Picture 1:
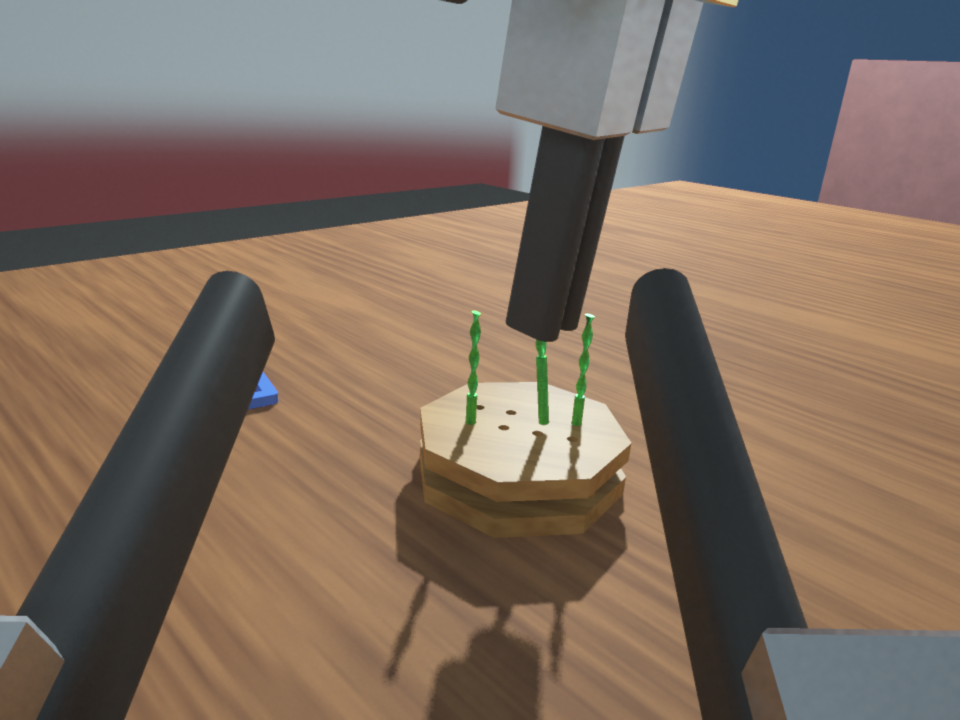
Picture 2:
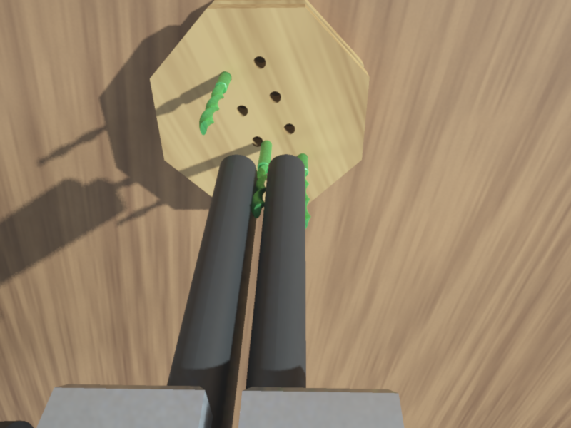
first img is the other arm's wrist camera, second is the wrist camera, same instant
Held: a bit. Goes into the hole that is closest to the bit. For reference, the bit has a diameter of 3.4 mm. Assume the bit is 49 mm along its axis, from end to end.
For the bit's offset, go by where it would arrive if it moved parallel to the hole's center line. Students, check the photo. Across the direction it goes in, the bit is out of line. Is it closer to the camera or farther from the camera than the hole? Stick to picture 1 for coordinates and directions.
Farther
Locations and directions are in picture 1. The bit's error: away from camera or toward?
Away from the camera.
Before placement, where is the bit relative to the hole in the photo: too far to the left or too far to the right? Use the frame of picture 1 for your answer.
It's too far to the right.
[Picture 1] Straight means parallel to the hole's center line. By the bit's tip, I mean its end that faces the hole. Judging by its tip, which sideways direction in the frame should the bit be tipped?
Left
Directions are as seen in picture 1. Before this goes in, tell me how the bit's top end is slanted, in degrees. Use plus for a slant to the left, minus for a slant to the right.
+7°
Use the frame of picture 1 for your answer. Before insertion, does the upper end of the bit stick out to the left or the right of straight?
left
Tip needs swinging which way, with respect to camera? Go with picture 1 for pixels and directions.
Away from the camera.
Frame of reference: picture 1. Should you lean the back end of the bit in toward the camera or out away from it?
toward
